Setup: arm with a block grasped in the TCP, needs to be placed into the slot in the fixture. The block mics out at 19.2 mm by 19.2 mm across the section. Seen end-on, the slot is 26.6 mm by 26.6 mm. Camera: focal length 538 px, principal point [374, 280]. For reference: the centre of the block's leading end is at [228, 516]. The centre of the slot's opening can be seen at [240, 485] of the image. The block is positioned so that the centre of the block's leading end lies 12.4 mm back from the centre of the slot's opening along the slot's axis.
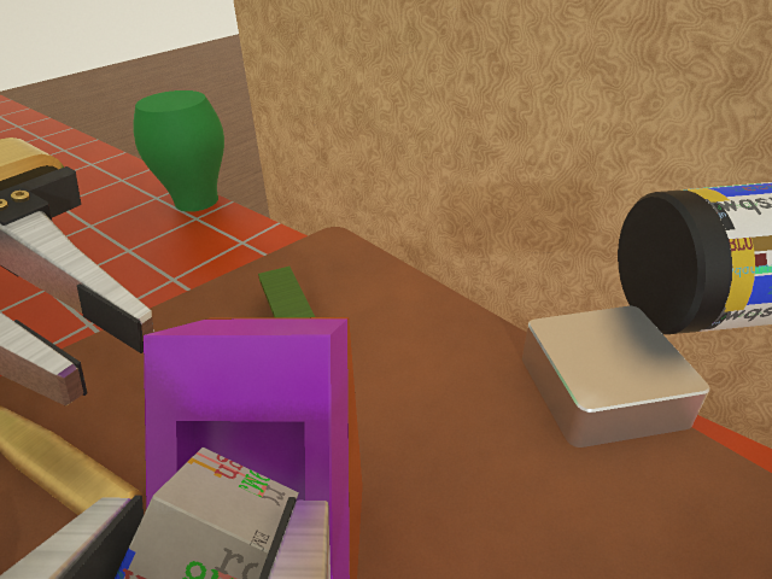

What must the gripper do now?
Roll the block 26° counterclockwise, as seen from its back end. Then push it straight in.

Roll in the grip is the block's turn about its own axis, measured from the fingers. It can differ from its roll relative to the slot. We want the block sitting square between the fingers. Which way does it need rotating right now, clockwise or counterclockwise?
It needs rotating counterclockwise, by 26°.

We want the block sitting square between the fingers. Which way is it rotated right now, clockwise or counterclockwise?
Right now it's rotated clockwise, by 26°.

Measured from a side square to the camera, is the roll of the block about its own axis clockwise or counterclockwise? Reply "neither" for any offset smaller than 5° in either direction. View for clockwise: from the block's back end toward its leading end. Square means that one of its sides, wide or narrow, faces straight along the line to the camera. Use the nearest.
counterclockwise

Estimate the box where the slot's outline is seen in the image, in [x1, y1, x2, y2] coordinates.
[176, 420, 305, 551]

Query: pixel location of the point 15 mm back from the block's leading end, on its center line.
[200, 561]

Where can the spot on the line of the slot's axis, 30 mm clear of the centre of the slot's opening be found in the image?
[181, 566]

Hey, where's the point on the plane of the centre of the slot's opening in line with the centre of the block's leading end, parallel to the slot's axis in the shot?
[248, 489]

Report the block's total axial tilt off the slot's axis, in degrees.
2°
